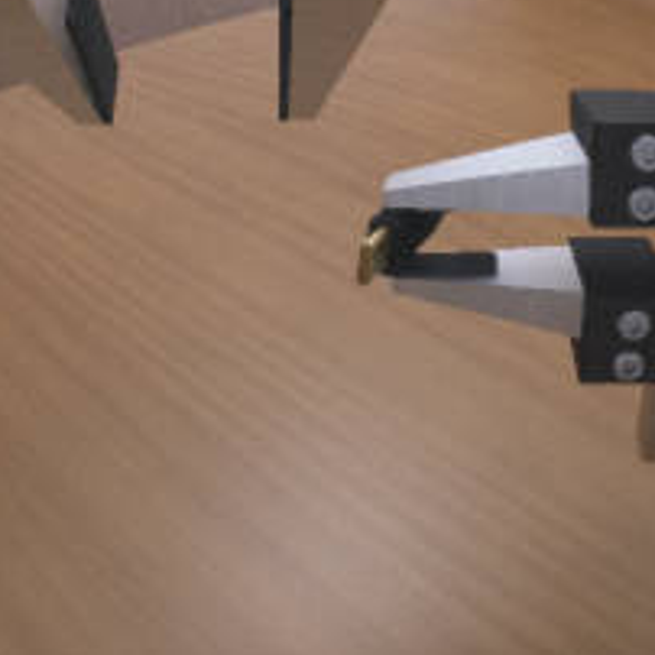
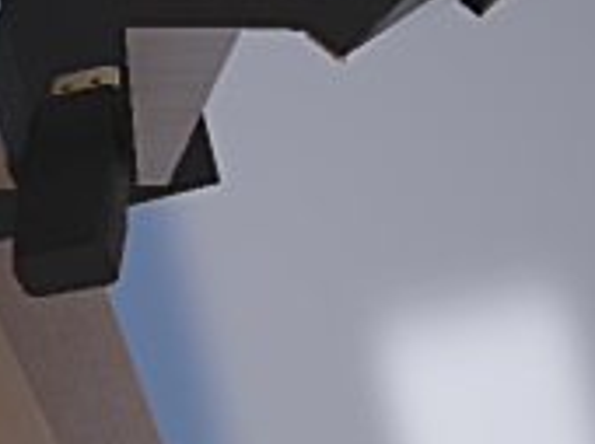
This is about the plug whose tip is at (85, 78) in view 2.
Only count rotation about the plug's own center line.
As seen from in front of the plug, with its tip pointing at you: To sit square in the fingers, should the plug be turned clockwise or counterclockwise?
Counterclockwise

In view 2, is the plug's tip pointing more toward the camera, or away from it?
Away

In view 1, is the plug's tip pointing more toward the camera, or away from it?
Toward

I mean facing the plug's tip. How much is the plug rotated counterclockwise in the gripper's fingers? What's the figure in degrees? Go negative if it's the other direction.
-13.1

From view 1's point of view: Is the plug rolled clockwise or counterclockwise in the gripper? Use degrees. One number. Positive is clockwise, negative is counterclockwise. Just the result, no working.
13.1

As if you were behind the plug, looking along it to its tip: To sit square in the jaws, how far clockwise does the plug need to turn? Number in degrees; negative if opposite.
13.1
